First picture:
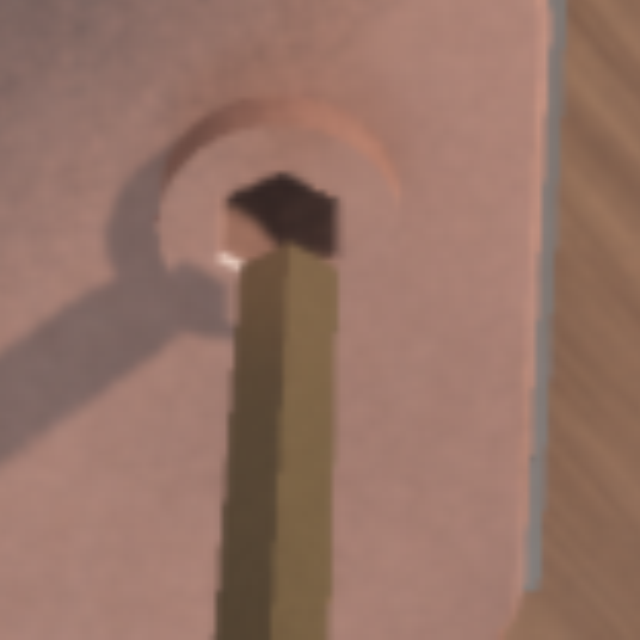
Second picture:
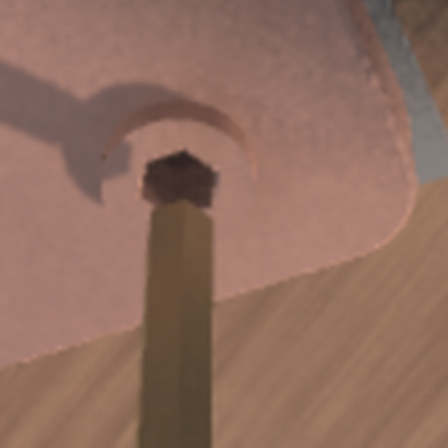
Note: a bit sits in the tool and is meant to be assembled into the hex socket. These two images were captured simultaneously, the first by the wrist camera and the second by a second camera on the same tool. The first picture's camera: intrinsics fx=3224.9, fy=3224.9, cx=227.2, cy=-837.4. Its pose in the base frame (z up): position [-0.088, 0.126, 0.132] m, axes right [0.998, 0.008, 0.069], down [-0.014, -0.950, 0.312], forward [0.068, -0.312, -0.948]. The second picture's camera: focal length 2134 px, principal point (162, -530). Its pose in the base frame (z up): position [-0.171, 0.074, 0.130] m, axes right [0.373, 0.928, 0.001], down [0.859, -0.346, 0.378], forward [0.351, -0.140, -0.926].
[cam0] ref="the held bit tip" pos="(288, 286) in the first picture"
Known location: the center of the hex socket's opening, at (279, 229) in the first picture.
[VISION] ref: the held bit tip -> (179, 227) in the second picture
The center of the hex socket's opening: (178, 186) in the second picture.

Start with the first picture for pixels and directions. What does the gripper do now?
It's lined up and straight, so slide it straight in.
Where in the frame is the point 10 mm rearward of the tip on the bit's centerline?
(281, 444)
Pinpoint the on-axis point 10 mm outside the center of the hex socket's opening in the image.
(280, 382)
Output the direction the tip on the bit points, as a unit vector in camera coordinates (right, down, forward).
[0.05, -0.30, 0.95]
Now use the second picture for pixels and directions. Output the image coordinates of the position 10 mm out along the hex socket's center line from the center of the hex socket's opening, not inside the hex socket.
(175, 283)
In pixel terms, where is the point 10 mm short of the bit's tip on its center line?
(176, 325)
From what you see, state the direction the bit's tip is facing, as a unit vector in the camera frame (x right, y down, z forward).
[0.03, -0.27, 0.96]
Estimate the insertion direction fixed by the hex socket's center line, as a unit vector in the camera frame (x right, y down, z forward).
[0.03, -0.30, 0.95]
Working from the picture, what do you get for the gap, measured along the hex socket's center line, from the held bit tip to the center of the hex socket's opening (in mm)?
3.9
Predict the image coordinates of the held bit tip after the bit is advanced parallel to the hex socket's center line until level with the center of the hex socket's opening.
(181, 190)
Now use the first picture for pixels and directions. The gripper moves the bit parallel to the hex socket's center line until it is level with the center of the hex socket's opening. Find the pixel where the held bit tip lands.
(288, 229)
